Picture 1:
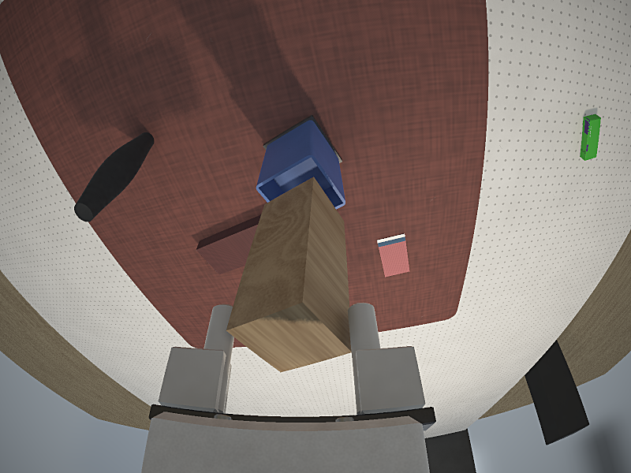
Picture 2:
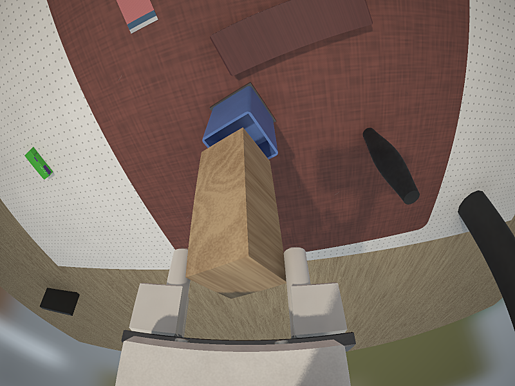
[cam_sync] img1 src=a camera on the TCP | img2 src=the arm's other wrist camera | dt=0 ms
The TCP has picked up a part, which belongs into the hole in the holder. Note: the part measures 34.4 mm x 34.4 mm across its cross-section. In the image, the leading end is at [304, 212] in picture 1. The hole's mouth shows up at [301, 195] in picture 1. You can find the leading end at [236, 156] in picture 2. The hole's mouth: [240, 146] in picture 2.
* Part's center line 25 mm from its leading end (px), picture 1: [301, 237]
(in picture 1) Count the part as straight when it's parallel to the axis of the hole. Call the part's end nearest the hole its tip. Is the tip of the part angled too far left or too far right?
Too far right
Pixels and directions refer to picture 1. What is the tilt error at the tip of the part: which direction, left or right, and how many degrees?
Right, 3°
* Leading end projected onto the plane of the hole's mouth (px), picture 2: [237, 144]
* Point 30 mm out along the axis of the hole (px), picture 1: [300, 225]
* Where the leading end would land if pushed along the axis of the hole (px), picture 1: [304, 197]
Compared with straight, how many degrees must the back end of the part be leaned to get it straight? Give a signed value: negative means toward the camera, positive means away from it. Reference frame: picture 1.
+5°
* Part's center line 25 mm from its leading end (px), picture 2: [236, 181]
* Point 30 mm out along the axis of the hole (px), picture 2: [238, 170]
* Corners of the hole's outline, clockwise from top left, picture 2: [204, 140], [248, 113], [276, 153], [234, 175]
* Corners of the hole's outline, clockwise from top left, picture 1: [258, 187], [311, 157], [343, 203], [293, 228]
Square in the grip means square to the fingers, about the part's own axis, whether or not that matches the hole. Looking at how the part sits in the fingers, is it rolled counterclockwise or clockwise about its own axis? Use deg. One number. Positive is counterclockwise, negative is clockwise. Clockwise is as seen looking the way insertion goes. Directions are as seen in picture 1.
31
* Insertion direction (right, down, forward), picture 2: [-0.01, -0.66, 0.75]
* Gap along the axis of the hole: 16.2 mm
